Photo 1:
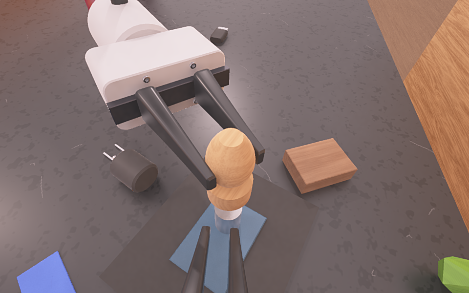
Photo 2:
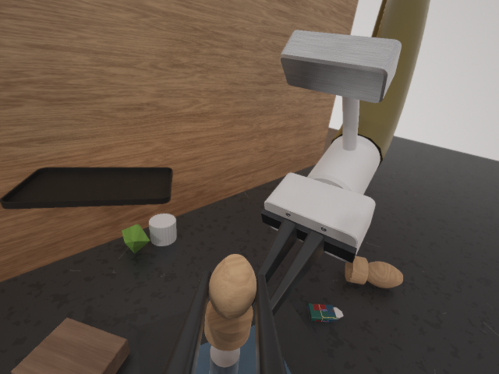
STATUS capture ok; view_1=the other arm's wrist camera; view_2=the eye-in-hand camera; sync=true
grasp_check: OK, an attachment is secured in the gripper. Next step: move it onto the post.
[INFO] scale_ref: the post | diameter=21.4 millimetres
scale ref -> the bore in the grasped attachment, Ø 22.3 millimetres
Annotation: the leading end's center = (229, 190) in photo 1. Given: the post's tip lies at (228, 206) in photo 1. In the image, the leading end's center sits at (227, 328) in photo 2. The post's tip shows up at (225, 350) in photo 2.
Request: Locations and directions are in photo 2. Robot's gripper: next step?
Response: It's lined up and straight, so push it straight on.
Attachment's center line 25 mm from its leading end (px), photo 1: (229, 171)
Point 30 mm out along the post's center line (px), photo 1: (229, 186)
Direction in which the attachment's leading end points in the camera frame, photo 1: [-0.04, 0.62, 0.78]
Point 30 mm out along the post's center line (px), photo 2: (227, 323)
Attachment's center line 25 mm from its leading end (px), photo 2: (230, 301)
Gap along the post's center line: 25.0 mm
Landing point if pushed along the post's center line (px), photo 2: (225, 351)
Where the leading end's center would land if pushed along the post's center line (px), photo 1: (228, 206)
